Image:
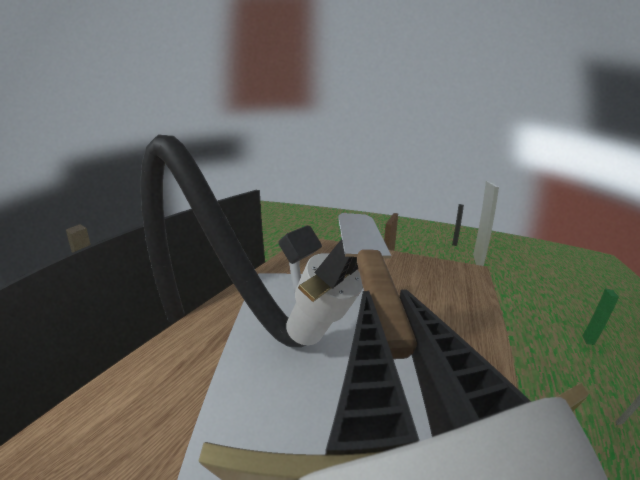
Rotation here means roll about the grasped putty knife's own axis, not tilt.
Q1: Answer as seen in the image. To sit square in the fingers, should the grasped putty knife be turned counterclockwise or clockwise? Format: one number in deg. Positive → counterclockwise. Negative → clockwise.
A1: 4
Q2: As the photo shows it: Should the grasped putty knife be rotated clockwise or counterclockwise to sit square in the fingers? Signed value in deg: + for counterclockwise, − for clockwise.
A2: 4
